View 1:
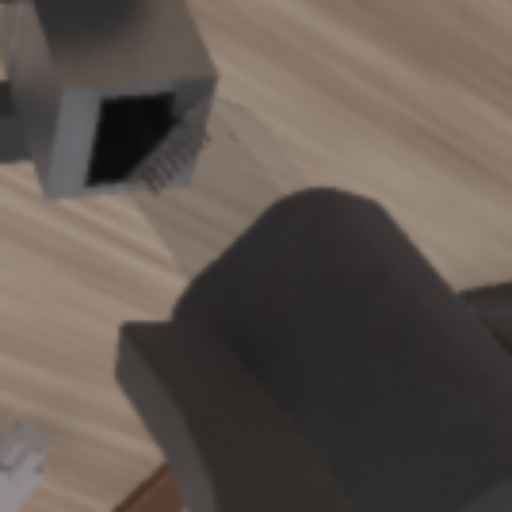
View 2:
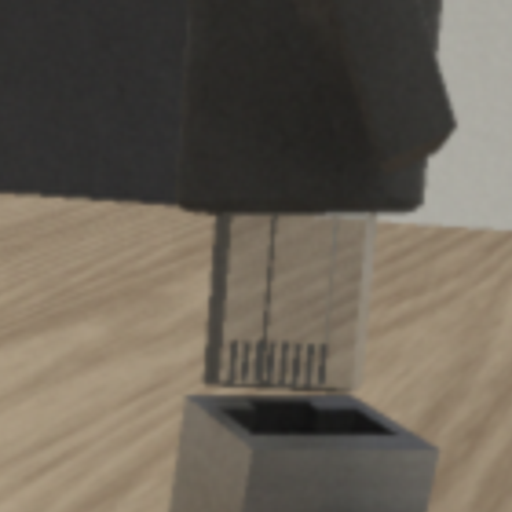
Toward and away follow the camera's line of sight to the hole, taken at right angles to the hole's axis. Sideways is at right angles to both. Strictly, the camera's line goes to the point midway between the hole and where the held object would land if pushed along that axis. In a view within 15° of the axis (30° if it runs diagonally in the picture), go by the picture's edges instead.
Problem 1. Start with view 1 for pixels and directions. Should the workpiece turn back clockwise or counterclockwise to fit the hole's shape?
counterclockwise

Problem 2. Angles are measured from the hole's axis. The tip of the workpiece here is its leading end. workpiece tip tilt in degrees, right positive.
-11.2

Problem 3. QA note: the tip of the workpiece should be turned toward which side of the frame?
Right

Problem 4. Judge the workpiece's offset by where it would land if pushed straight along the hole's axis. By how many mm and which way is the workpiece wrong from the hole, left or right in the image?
5 mm right

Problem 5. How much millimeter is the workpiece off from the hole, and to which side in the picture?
5 mm to the right

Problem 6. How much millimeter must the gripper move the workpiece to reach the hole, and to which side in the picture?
5 mm to the left
